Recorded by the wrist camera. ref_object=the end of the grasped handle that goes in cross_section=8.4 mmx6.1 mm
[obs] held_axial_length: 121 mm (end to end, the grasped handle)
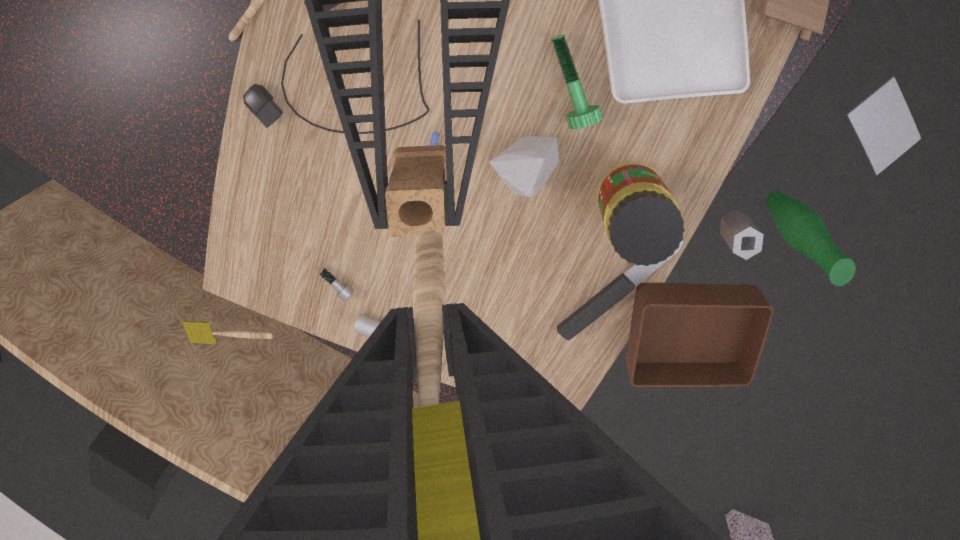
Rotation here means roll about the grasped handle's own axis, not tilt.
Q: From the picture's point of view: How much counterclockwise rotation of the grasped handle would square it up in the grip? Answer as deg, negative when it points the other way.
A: -9
